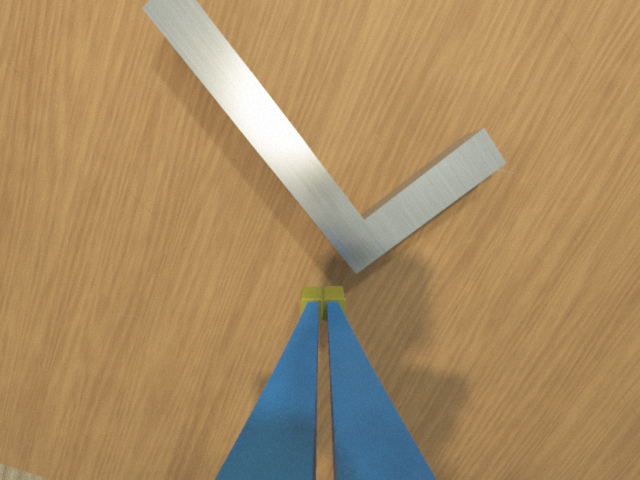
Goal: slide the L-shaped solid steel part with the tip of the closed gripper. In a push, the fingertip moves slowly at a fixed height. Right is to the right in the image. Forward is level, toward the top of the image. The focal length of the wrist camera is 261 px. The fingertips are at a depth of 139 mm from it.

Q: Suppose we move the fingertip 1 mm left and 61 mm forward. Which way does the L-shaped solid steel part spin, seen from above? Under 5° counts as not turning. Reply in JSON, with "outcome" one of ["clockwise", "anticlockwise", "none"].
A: {"outcome": "anticlockwise"}

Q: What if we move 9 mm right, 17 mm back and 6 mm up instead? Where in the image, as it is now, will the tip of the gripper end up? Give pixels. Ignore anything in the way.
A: (339, 333)

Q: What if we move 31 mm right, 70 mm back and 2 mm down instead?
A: (375, 406)
